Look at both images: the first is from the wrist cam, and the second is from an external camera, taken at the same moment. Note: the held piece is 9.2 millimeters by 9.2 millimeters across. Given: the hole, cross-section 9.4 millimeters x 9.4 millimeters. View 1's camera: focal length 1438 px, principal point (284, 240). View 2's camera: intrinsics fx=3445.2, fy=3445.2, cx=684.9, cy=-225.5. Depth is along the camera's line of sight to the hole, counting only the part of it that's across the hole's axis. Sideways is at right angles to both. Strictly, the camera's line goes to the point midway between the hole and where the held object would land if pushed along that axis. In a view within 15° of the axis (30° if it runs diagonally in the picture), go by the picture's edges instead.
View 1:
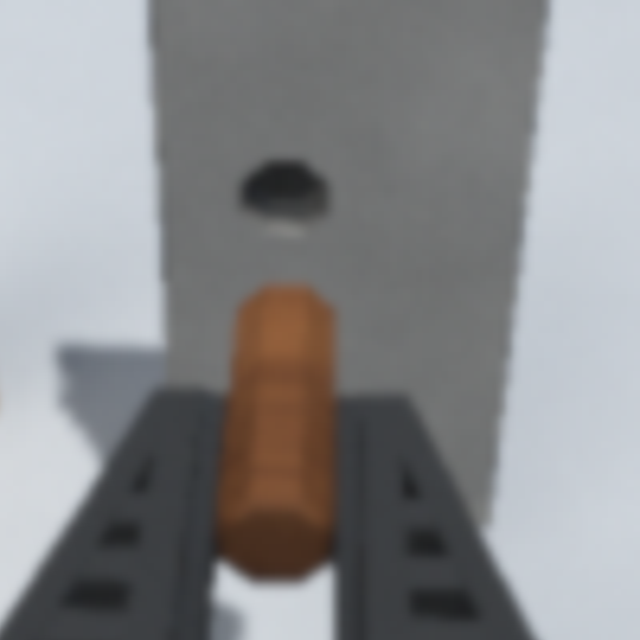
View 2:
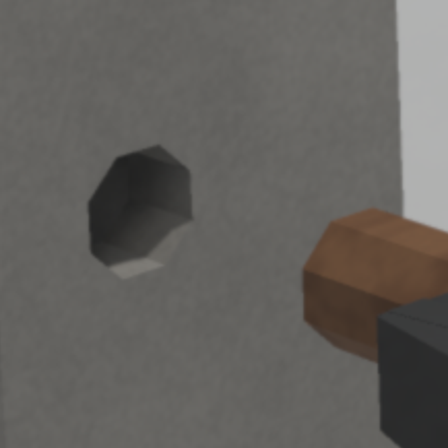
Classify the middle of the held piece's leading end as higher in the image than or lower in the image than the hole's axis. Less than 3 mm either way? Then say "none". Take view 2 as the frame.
none

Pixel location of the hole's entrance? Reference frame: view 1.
(284, 198)

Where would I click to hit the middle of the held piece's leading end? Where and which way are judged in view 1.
(286, 321)

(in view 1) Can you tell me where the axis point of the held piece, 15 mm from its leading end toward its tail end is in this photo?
(280, 427)

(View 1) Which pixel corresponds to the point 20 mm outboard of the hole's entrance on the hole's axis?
(278, 309)

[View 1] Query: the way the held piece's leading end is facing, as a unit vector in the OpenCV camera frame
[0.03, -0.55, 0.83]

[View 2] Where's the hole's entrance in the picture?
(140, 211)

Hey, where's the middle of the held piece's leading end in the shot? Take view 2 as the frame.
(349, 275)

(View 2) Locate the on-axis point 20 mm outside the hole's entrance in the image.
(319, 275)

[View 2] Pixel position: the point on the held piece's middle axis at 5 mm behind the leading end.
(398, 292)

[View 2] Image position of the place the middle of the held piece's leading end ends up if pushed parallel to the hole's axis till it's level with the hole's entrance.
(149, 204)

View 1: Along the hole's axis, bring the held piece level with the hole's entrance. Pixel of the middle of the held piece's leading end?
(292, 196)

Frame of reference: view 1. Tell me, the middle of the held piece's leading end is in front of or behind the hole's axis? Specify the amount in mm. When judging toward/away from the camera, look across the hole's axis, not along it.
0.4 mm in front

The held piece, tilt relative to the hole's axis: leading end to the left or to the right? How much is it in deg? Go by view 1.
0 deg

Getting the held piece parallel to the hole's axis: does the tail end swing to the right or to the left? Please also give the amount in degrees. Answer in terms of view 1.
0 deg
